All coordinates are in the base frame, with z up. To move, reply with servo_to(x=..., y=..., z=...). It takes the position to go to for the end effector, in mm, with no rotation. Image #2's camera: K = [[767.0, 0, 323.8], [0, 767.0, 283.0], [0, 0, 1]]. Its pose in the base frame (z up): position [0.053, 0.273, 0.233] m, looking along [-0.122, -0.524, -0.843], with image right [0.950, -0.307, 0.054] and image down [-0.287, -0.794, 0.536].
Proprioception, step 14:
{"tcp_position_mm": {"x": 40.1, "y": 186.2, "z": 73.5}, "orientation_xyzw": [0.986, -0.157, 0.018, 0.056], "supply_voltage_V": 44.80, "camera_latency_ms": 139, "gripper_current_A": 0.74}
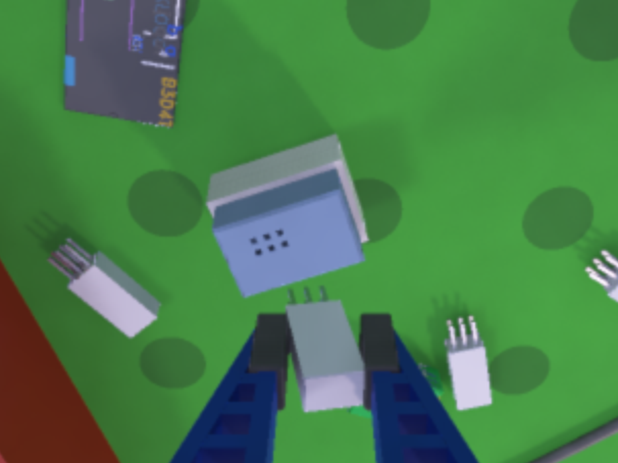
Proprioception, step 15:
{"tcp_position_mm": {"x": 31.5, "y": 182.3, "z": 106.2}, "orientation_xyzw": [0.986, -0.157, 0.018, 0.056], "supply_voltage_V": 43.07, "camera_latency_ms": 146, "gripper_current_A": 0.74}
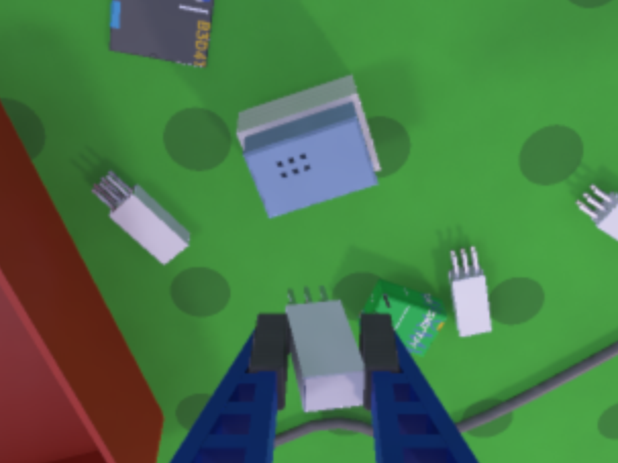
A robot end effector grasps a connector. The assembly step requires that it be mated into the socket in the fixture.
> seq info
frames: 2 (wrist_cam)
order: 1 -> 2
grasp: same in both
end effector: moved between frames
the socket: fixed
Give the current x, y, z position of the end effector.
{"x": 31.5, "y": 182.3, "z": 106.2}
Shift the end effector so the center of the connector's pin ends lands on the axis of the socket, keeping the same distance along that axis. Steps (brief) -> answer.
Now at {"x": 31.5, "y": 182.3, "z": 106.2}
Move by {"x": -0.1, "y": 4.3, "z": 0.0}
x: 31.5 - 0.1 = 31.4
y: 182.3 + 4.3 = 186.6
z: 106.2 + 0.0 = 106.2
So: servo_to(x=31.4, y=186.6, z=106.2)
